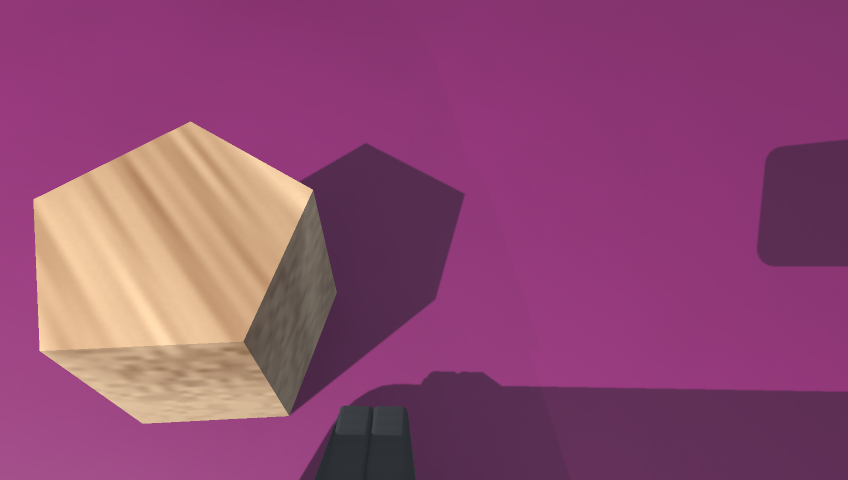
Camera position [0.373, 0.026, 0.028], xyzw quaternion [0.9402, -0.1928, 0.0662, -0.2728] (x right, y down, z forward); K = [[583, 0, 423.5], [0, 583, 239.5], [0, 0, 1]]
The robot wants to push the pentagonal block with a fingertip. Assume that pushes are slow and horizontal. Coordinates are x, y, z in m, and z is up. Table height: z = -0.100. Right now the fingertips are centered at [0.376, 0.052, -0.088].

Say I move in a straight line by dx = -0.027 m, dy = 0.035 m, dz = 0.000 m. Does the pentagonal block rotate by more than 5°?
Yes.

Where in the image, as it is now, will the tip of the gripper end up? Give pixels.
[191, 353]

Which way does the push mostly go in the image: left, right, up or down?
left

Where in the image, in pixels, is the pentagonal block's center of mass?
[202, 286]
